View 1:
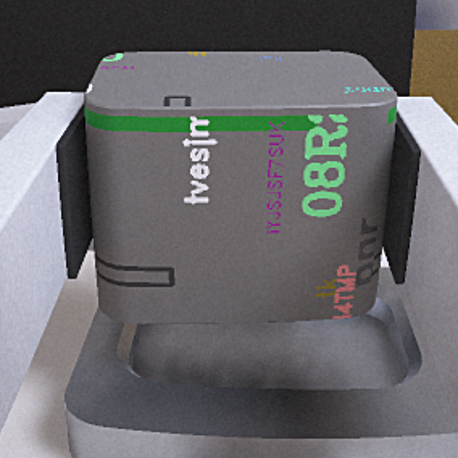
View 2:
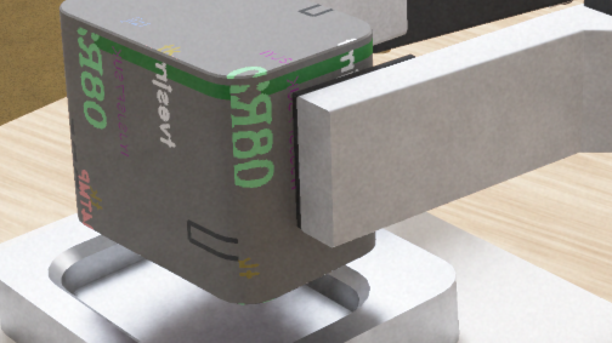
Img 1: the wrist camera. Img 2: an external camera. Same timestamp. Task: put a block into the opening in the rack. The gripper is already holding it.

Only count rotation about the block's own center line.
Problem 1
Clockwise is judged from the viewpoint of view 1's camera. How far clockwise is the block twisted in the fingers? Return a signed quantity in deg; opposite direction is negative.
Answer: -3.9
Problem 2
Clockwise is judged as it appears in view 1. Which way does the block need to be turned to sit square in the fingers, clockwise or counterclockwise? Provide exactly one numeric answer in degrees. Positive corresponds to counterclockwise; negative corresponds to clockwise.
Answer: -3.9
